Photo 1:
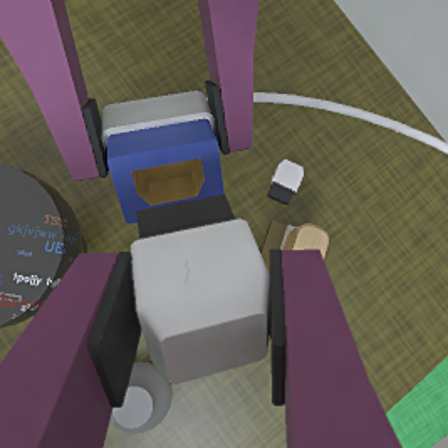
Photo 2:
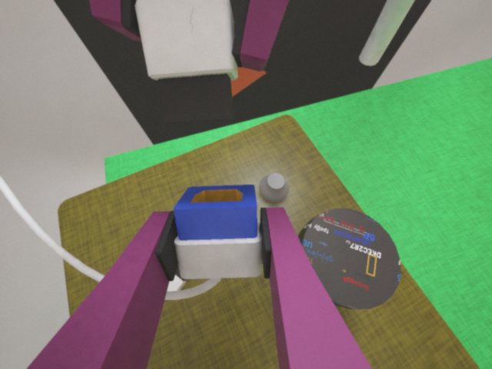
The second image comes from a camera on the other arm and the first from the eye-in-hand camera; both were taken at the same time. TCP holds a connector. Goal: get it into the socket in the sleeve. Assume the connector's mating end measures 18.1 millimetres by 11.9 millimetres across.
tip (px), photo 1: x=184, y=223
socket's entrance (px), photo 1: x=170, y=183
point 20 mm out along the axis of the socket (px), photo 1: x=180, y=231
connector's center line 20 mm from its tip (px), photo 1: x=202, y=294
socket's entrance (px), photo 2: x=218, y=195
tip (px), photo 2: x=203, y=120
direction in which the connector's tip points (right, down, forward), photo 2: [0.07, 0.94, 0.33]
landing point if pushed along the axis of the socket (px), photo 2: x=211, y=204
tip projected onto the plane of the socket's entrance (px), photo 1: x=170, y=156

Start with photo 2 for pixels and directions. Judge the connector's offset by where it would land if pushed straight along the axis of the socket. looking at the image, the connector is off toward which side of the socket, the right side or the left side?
the left side

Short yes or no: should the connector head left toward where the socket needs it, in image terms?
No

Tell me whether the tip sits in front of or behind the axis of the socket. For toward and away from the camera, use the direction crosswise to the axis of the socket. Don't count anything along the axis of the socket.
in front

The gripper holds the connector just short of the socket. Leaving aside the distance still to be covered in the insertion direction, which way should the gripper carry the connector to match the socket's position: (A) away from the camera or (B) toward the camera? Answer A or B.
A

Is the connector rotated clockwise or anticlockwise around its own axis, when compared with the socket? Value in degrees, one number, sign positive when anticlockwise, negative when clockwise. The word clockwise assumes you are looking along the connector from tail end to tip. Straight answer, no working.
-2

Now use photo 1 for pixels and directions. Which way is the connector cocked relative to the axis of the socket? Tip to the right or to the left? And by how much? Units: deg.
1 degree left
